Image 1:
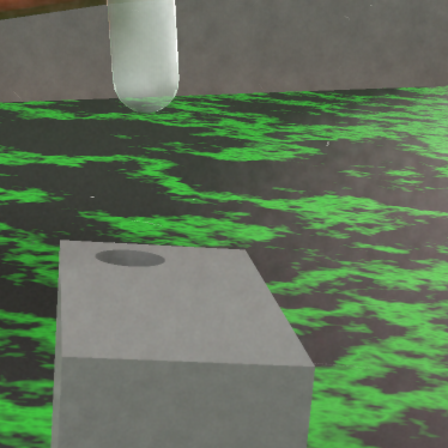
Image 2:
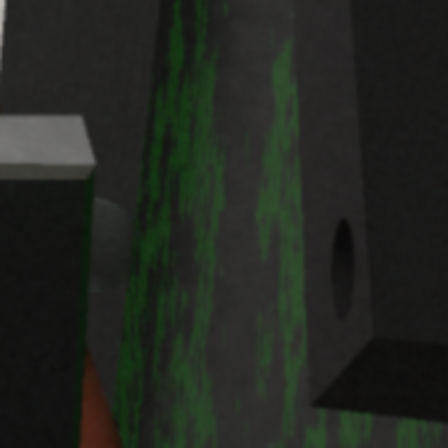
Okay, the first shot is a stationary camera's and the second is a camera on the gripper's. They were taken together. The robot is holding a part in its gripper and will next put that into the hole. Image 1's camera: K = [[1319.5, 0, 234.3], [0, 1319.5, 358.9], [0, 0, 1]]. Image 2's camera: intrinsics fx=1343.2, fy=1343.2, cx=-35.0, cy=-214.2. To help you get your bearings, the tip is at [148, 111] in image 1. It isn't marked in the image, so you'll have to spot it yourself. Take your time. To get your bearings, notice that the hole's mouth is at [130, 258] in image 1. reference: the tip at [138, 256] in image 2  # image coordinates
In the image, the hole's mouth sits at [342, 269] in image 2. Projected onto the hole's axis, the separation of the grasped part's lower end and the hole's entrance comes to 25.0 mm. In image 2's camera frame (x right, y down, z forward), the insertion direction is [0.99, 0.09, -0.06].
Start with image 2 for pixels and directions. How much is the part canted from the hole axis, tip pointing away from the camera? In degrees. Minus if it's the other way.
5

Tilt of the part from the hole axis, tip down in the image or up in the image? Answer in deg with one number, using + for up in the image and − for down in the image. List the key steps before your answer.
Tip at [138, 256]
10 mm back along its center line: [61, 236]
If it were straight, that would be at [59, 246]
The difference has a component of 11.1 px up in the image
At about 8.38 px/mm, that's 11.1 / 8.38 = 1.3 mm
Its rear end leans asin(1.3 / 10) = 7° that way, so its tip points down in the image
Final answer: -7

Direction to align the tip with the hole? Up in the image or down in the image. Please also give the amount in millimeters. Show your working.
Tip at [138, 256], hole at [342, 269]
Gap along the axis ≈ 25.0 mm
Pushed straight in, it lands at [340, 279]
Its miss has a component of 10.2 px down in the image
Scale that way ≈ 8.53 px/mm
Offset = 10.2 / 8.53 = 1.2 mm
Final answer: 1.2 mm up

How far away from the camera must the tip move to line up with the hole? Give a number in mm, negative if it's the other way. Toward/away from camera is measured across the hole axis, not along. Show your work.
Image 2: tip at [138, 256], hole at [342, 269]
Image 1: tip at [148, 111], hole at [130, 258]
Let g be the gap along the axis, d the offset away from image 2's camera, and s the offset downward in image 2
s ≈ 1.2 mm
In image 2 it looks 24.6 mm out along the axis: 0.97 g + 0.23 d = 24.6
In image 1 it looks 1.5 mm across the axis (right is positive): 0.97 d + 0.26 s = 1.5
Solving: g = 25.1 mm, d = 1.2 mm
Final answer: -1.2
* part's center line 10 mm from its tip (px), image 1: [144, 51]
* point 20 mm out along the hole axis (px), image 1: [137, 141]
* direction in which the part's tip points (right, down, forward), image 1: [0.04, 0.91, 0.40]
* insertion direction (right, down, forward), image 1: [-0.08, 0.95, 0.30]
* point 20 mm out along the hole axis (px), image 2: [180, 250]
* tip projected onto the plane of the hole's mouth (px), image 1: [138, 257]
